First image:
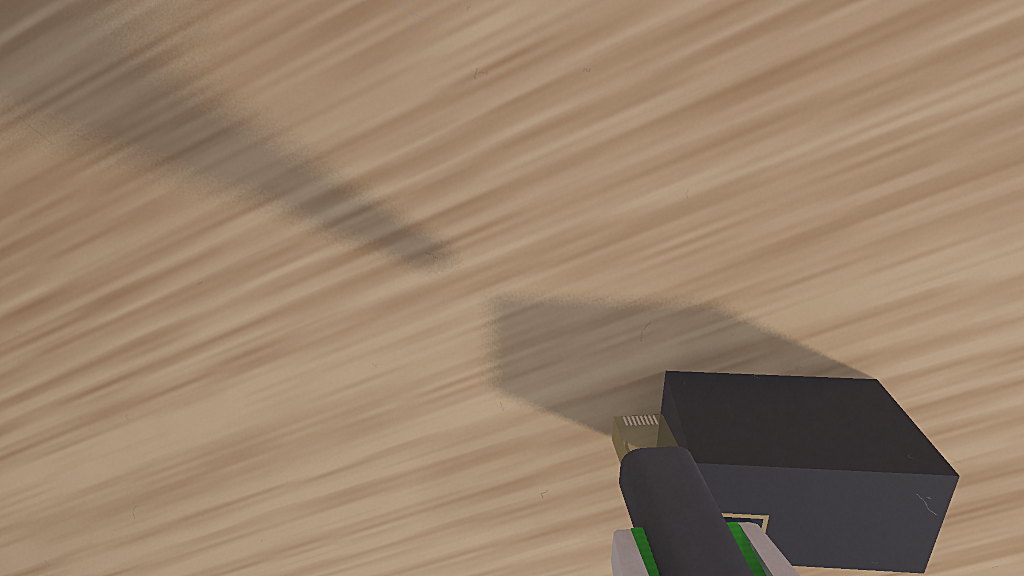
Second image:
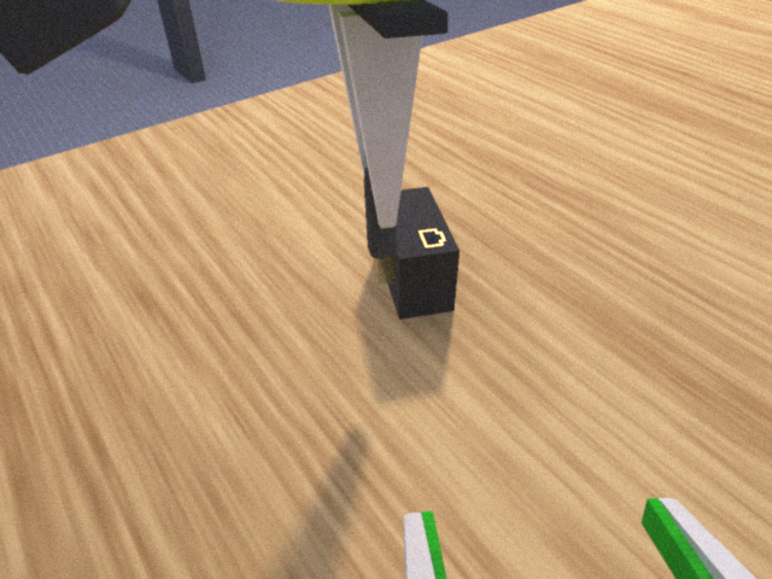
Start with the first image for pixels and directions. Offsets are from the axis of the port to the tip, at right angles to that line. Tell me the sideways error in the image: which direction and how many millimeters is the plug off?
Left, 16.8 mm
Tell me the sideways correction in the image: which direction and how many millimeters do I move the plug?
Right, 16.8 mm
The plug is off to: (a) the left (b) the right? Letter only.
a
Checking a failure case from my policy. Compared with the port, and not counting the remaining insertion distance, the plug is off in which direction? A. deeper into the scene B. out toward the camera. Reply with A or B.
B
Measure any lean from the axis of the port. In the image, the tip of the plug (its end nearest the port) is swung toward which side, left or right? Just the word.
left
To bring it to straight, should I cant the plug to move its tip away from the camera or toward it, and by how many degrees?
Tip away from the camera, 3°
